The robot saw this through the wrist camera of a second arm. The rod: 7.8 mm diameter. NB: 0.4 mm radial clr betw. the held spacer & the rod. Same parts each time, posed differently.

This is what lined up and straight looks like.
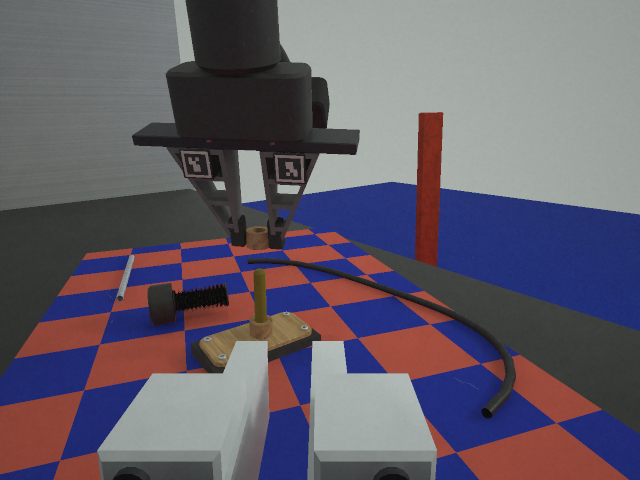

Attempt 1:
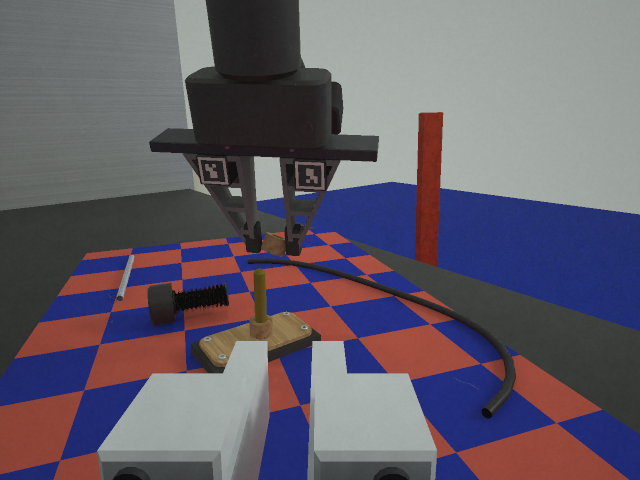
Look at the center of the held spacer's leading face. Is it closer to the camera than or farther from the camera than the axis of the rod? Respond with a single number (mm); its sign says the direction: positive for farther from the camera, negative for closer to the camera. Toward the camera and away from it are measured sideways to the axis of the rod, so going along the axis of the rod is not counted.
-4.7

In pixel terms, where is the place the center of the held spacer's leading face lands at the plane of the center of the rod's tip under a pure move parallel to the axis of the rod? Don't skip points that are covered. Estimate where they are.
(272,272)

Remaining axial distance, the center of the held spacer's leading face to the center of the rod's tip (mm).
13.6 mm

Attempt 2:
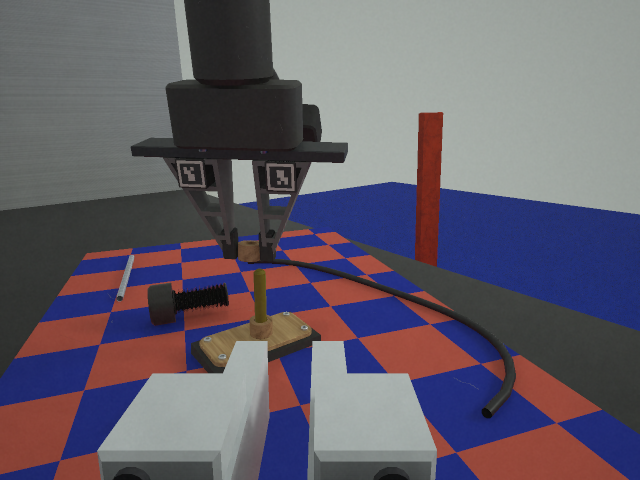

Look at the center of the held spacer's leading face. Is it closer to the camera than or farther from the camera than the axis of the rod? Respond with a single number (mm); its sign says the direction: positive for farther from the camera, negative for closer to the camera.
1.5

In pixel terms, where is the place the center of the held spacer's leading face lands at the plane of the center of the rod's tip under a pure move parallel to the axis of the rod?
(250,269)

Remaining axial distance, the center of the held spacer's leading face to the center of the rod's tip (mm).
7.2 mm

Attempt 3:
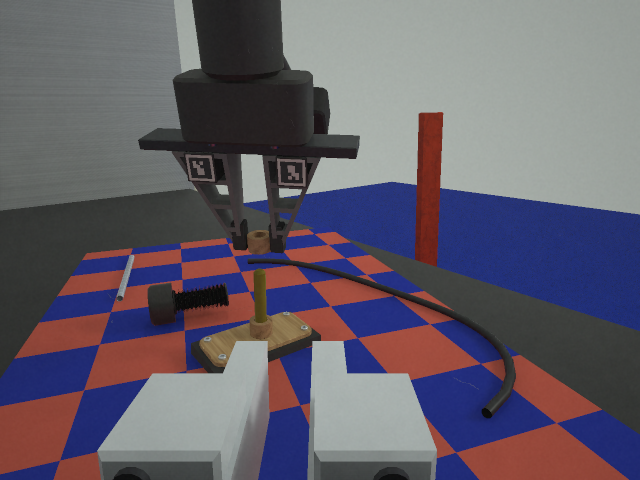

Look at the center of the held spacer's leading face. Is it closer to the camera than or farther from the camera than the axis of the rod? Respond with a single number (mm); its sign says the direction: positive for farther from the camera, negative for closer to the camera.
3.4

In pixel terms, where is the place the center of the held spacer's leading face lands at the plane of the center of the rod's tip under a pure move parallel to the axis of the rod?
(260,267)

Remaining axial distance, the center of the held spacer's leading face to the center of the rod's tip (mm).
12.6 mm

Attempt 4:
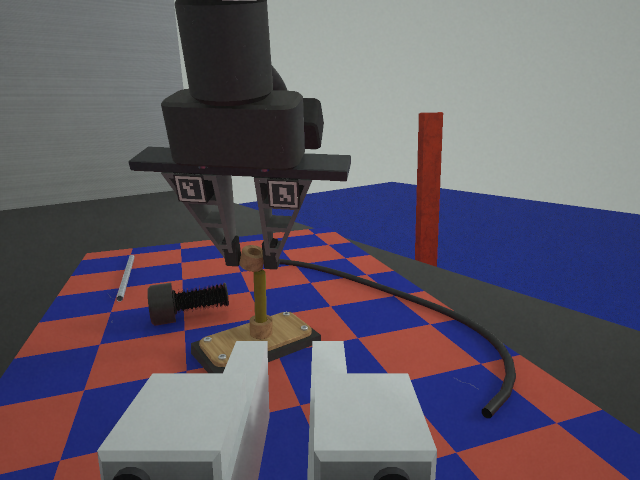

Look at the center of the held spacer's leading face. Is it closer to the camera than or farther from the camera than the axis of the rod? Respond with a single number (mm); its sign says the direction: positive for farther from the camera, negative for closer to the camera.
2.2

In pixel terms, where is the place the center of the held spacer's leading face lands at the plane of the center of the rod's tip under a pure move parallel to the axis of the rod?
(251,268)

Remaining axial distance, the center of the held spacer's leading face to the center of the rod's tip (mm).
2.6 mm

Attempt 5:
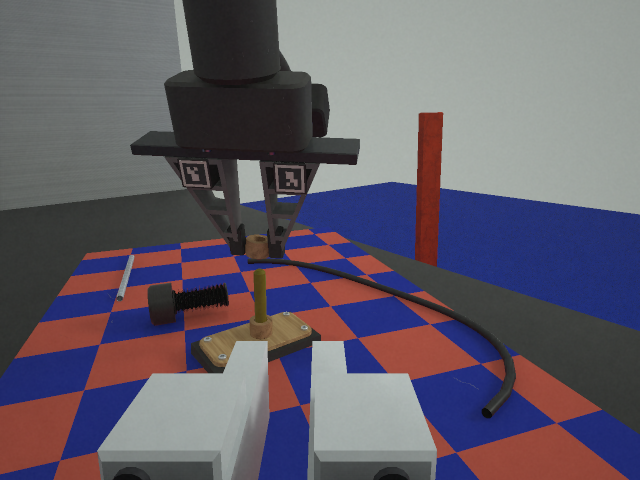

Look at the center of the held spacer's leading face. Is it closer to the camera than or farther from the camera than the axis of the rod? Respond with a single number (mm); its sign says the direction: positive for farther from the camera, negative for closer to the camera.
-3.6

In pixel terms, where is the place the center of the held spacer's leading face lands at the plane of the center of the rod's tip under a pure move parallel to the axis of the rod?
(258,272)

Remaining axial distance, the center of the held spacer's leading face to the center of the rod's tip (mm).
12.0 mm

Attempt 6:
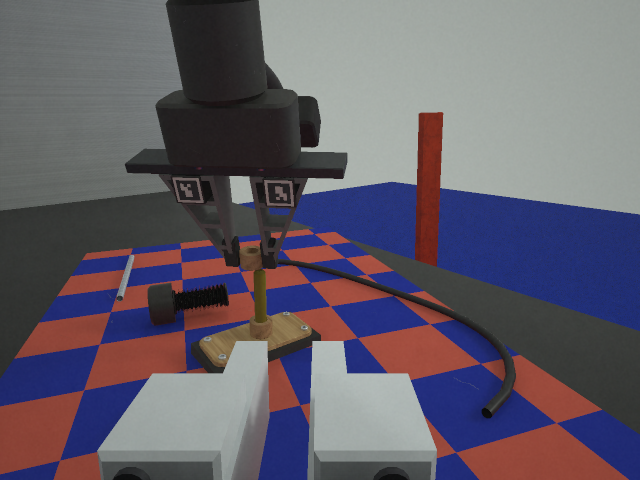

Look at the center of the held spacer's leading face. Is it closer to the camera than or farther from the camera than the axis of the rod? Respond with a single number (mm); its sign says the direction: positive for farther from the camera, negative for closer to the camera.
1.3

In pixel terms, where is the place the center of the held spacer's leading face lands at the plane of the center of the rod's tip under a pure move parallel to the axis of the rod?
(252,269)

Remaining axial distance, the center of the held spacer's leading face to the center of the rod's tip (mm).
2.8 mm

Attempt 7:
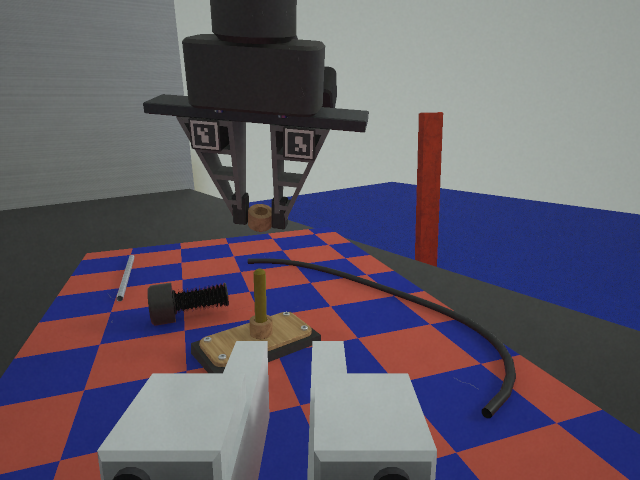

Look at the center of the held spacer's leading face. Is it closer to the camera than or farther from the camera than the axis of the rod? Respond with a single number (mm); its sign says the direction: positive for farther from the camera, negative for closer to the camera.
4.6

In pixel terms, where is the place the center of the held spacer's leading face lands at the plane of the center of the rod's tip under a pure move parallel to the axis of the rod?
(261,267)

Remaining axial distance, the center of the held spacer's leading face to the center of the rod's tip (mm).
29.0 mm
